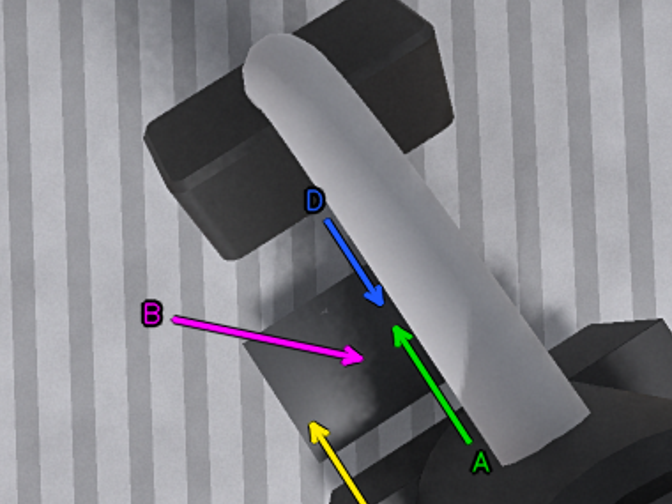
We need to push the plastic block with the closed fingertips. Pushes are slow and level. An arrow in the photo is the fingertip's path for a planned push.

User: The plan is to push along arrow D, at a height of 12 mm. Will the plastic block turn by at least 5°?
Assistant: Yes.
